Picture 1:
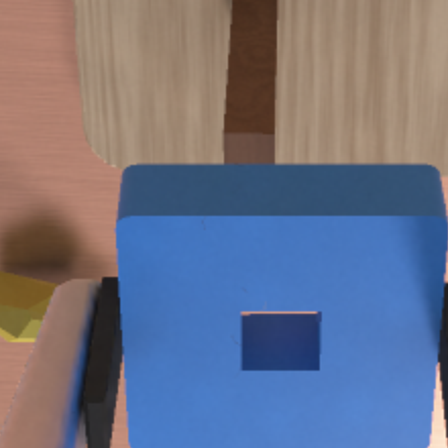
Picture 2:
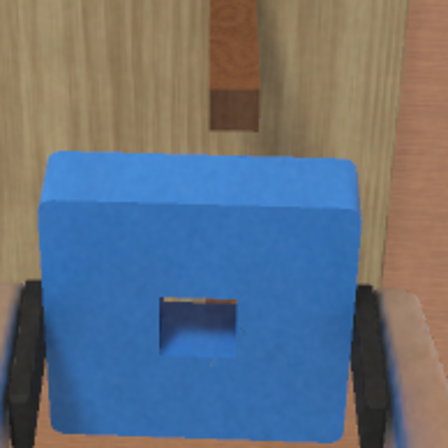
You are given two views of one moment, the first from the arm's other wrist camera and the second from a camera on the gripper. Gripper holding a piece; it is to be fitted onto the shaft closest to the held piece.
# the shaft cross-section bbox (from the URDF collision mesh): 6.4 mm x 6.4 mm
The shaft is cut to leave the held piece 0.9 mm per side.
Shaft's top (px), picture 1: (249, 154)
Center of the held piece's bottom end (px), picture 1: (279, 285)
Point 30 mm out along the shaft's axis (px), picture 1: (242, 315)
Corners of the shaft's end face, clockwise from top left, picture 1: (223, 133), (274, 134), (274, 175), (223, 175)
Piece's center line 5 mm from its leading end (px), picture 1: (280, 316)
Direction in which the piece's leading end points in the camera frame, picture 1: [0.00, -0.56, 0.83]
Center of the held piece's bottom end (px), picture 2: (200, 274)
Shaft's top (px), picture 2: (234, 110)
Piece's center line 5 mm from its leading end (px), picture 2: (198, 303)
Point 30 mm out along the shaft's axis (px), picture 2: (237, 263)
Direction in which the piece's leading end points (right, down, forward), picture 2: [0.05, -0.56, 0.83]
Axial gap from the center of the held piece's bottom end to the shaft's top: 28.4 mm
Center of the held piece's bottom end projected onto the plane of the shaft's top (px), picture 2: (201, 129)
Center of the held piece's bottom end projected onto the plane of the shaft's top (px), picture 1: (281, 135)
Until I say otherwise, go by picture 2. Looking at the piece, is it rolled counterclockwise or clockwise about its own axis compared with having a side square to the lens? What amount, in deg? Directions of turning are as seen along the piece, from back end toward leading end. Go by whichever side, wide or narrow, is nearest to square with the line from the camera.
Counterclockwise, 1.6 degrees
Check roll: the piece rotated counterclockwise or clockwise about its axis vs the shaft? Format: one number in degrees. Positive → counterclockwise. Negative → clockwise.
-0.1
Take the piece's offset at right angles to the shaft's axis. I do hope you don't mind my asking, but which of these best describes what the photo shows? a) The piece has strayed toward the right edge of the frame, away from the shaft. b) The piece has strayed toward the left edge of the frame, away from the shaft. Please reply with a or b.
b
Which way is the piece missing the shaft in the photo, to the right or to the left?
It's missing it to the left.
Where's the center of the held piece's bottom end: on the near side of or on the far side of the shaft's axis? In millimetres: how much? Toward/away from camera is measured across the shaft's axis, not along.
Far side, 2.9 mm
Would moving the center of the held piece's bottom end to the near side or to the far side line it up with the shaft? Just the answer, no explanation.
Near side
